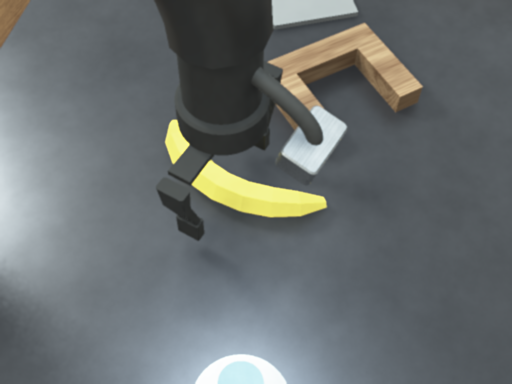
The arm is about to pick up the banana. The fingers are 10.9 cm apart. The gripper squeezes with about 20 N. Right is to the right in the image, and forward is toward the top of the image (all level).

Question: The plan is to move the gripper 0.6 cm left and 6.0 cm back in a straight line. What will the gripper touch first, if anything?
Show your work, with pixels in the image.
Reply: Path of the gripper's tip: (225, 185) to (217, 239)
Height above the table: 1.9 cm to 1.9 cm
After 4.3 cm, a finger hits the banana at (259, 185).
Answer: The banana
